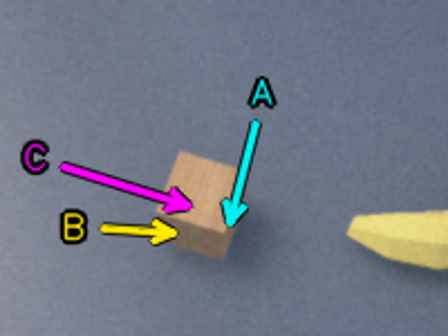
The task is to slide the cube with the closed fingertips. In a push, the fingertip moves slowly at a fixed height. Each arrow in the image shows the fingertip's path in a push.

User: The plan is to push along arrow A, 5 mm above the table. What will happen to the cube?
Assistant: It slides, and turns clockwise by about 45° (seen from above).

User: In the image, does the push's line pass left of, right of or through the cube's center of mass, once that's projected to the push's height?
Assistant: Right of it

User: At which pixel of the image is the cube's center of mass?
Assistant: [202, 206]

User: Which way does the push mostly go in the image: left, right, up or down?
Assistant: down

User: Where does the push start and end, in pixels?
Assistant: From [255, 123] to [230, 221]
